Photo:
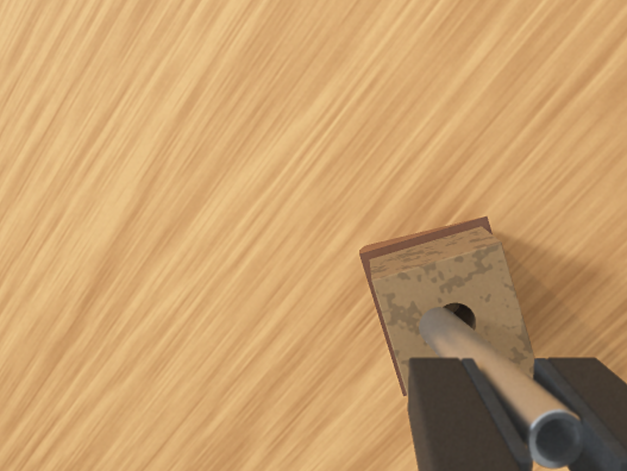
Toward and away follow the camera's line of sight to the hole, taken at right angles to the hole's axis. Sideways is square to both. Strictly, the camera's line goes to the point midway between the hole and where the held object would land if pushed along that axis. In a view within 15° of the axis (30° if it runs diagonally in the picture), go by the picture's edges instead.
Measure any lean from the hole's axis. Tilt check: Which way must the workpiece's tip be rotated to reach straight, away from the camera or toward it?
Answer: The tip must be rotated 4° away from the camera.

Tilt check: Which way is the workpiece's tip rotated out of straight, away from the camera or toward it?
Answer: The tip is rotated 4° toward the camera.

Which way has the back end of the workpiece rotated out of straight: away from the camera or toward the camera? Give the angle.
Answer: Away from the camera, 4°

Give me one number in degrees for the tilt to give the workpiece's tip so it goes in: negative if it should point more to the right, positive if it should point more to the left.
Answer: -9°

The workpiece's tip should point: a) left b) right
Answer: b

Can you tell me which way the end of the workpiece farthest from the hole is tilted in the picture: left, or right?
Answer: Right

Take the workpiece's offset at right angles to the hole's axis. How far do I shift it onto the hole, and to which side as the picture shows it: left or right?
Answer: 4 mm to the right
